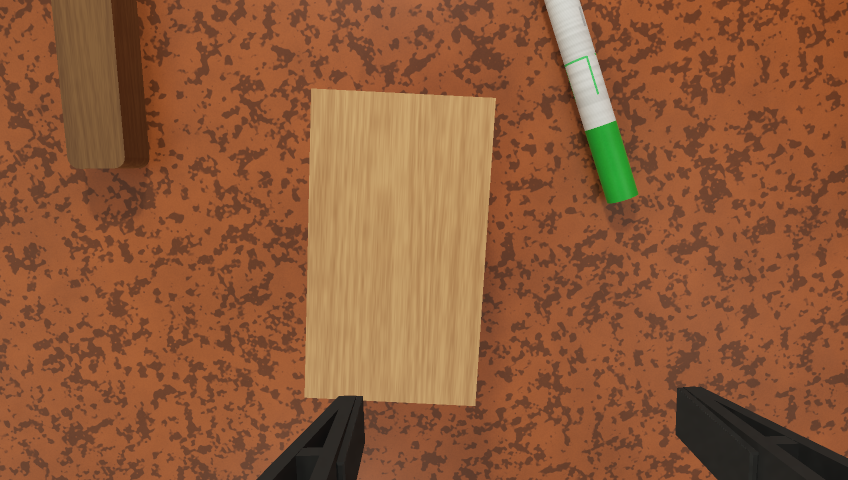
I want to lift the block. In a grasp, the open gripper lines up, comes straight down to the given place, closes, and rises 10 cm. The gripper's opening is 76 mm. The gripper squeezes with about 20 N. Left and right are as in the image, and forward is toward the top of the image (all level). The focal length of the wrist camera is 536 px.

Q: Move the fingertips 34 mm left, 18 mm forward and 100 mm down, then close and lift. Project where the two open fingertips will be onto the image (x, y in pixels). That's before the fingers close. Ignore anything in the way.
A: [311, 268] and [490, 263]

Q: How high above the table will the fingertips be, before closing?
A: 68 mm

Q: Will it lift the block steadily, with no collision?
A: Yes
